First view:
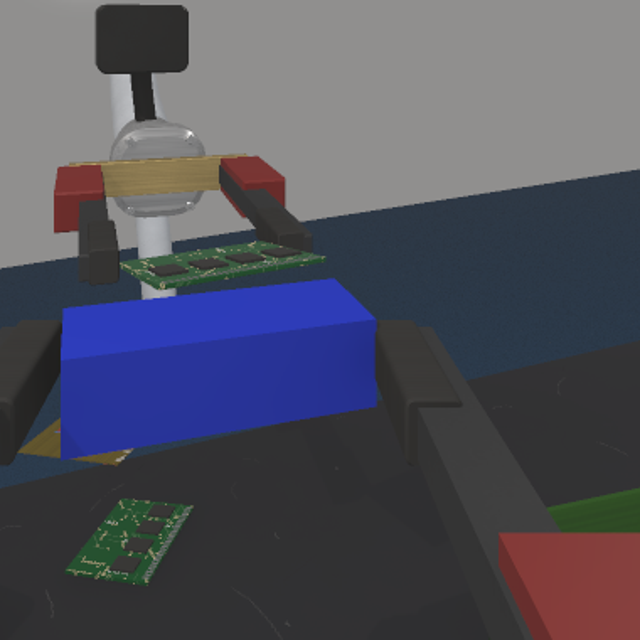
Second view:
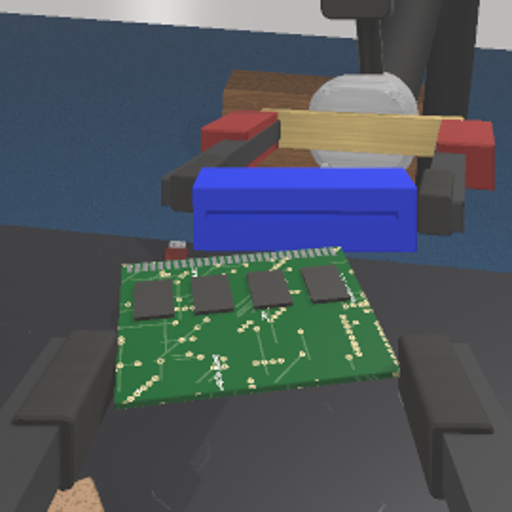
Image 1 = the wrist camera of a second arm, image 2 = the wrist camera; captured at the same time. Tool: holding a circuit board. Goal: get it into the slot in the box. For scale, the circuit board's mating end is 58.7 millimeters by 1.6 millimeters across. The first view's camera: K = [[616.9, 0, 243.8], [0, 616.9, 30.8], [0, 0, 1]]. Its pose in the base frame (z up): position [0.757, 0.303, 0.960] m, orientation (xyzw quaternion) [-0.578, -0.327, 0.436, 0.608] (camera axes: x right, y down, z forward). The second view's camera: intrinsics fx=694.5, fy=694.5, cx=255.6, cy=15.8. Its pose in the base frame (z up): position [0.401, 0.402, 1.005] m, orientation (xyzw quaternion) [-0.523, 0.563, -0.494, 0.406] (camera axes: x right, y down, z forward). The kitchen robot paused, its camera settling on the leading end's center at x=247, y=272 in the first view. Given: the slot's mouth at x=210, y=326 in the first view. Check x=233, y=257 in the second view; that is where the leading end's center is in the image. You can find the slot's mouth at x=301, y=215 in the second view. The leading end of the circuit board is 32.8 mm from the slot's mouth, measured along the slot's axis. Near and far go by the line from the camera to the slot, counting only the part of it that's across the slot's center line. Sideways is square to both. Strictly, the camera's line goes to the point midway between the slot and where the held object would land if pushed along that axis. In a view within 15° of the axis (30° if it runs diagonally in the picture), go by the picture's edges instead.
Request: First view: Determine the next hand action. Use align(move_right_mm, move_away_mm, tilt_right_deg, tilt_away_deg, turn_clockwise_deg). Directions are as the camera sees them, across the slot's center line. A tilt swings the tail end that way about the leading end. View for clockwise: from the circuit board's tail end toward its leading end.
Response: align(-16.2, -9.6, 15, -4, 0)

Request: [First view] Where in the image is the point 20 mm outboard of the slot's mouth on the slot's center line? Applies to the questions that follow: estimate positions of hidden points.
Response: x=196, y=294

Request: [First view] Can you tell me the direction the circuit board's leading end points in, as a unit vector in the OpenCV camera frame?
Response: [0.43, -0.19, -0.88]

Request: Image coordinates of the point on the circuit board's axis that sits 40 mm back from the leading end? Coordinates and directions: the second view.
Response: x=256, y=362

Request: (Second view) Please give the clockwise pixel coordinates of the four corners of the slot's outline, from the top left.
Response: x=205, y=210, x=397, y=211, x=397, y=221, x=205, y=220

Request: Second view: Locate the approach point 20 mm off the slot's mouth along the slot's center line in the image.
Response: x=302, y=238

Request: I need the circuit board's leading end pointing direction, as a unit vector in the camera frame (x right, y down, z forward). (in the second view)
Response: [-0.15, -0.22, 0.96]

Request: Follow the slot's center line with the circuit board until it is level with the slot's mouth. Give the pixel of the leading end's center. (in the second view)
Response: x=241, y=217

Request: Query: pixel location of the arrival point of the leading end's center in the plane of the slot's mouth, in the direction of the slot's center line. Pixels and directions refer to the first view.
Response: x=280, y=319

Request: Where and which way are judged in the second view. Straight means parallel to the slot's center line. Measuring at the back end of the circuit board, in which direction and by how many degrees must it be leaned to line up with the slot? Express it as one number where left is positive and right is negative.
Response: +12°

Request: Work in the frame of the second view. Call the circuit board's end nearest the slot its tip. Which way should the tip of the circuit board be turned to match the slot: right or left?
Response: Right

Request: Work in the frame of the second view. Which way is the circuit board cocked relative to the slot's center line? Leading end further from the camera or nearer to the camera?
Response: Nearer

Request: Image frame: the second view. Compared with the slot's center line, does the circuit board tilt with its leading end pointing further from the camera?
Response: No
